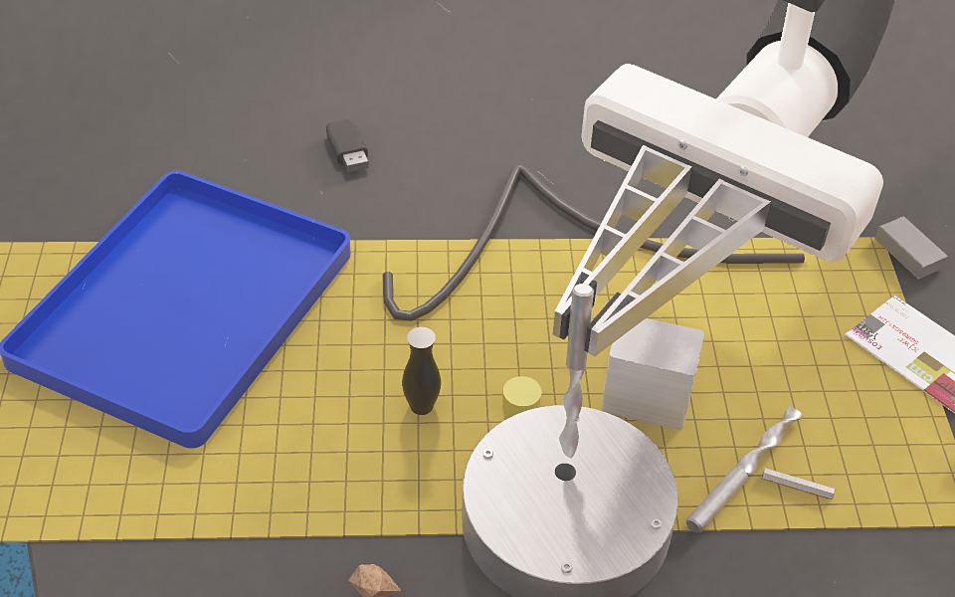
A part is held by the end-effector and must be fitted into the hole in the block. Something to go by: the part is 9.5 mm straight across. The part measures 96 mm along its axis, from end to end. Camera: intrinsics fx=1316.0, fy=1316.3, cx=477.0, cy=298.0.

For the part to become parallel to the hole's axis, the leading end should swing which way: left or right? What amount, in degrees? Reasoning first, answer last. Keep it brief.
Leading end at [567, 451]
50 mm back along its center line: [575, 370]
If it were straight, that would be at [576, 386]
The difference has a component of 2.6 px left
At about 2.18 px/mm, that's 2.6 / 2.18 = 1.2 mm
Its rear end leans asin(1.2 / 50) = 1° that way, so its leading end points right
So: 1 deg left
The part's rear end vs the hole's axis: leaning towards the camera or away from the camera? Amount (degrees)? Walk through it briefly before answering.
If it were straight, the part would be seen about 37° from end-on
It's seen about 48° from end-on
Its rear end leans 48 - 37 = 11° away from the camera, so its leading end points towards the camera
So: 11 deg away
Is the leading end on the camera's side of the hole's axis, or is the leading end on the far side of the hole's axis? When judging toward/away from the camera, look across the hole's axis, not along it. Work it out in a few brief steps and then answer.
Leading end at [567, 451], hole at [565, 471]
Gap along the axis ≈ 10.5 mm
Pushed straight in, it lands at [565, 464]
Its miss has a component of 7.2 px away from the camera
Scale that way ≈ 1.66 px/mm
Offset = 7.2 / 1.66 = 4.3 mm
So: far side
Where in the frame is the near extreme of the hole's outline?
[564, 480]
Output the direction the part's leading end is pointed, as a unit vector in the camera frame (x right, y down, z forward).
[-0.03, 0.82, 0.58]
